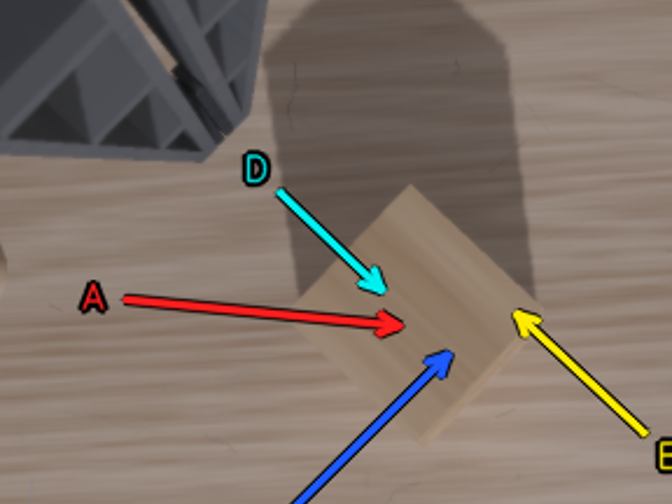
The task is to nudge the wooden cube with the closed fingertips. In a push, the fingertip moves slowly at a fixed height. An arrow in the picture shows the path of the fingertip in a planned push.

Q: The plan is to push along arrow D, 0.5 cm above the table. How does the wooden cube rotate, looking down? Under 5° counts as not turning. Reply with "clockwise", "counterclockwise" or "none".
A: none
